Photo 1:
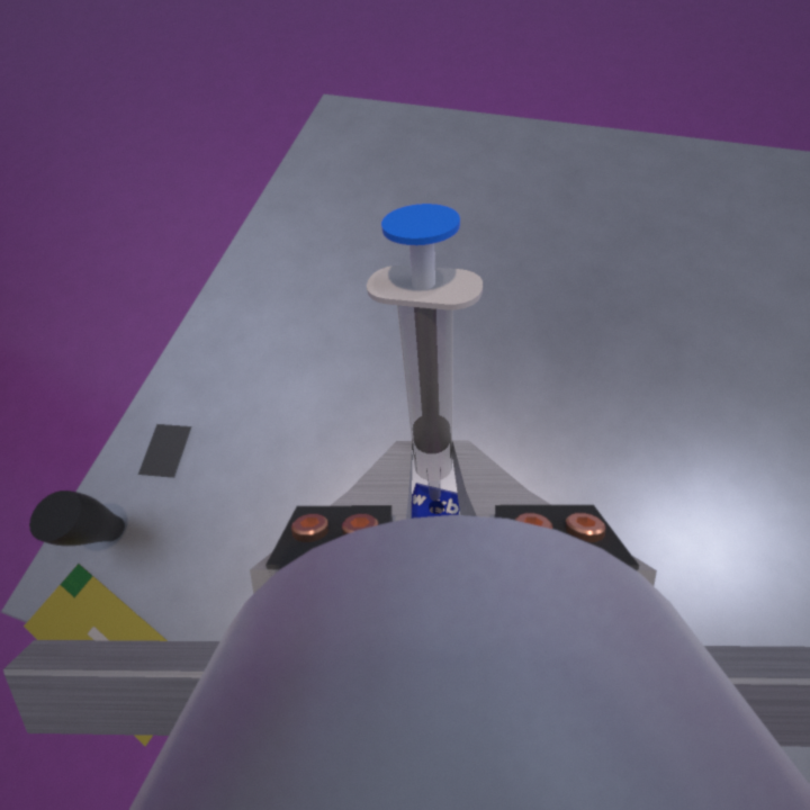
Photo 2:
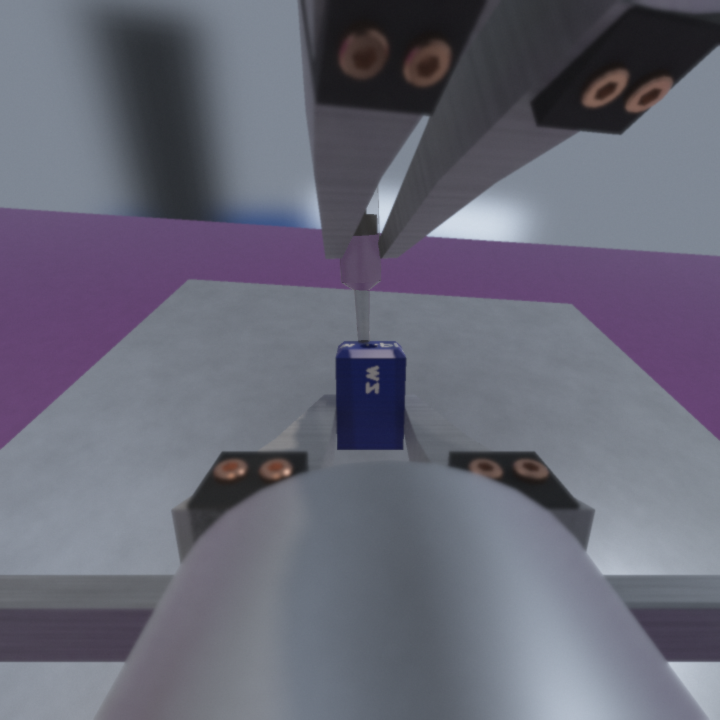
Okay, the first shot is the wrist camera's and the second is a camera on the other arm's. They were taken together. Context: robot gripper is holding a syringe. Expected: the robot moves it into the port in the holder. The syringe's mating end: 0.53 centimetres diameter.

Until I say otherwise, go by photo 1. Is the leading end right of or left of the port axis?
left
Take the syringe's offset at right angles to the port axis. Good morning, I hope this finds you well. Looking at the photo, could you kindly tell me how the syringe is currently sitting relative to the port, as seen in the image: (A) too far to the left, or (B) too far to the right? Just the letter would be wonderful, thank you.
A
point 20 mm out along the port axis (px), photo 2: (369, 287)
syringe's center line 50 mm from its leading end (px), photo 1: (430, 412)
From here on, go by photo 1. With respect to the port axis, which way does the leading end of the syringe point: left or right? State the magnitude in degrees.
right, 3°
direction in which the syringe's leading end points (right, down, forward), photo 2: [0.05, 0.96, 0.28]
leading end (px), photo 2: (363, 341)
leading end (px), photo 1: (434, 495)
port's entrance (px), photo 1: (436, 507)
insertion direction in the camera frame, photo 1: [0.03, 0.68, 0.73]
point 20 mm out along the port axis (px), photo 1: (437, 478)
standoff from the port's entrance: 0.7 mm
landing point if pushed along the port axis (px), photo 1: (434, 496)
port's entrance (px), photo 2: (368, 346)
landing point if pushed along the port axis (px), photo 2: (363, 343)
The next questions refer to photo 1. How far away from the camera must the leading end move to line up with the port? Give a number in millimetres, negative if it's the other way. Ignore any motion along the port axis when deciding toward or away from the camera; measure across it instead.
-4.6
